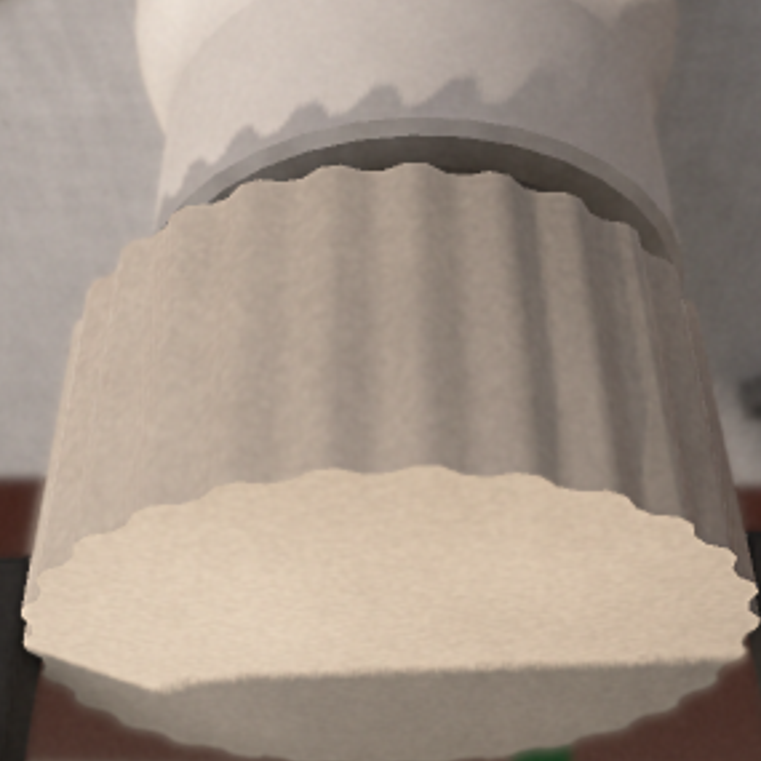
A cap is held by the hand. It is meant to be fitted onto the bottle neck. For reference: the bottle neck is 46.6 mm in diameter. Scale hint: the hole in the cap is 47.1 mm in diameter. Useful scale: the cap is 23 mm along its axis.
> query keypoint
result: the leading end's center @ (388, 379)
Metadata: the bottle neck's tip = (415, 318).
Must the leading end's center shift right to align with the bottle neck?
Yes
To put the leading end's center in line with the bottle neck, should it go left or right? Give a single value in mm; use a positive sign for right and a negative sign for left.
+2
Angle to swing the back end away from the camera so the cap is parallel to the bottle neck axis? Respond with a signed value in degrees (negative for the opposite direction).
0
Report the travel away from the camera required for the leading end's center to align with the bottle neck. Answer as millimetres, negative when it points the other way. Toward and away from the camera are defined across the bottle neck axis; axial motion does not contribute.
+2
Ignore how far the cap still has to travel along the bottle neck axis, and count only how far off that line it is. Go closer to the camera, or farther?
Farther.
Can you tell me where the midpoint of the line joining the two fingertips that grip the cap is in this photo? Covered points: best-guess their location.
(390, 557)
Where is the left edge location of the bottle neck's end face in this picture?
(158, 324)
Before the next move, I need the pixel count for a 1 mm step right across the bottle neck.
11.5
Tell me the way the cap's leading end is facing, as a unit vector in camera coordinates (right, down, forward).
[-0.02, -0.77, 0.63]
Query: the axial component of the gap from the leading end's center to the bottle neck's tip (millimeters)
7 mm
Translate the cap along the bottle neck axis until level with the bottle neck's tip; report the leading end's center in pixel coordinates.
(387, 308)
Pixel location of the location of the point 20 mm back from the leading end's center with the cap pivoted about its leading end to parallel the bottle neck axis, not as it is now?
(391, 610)
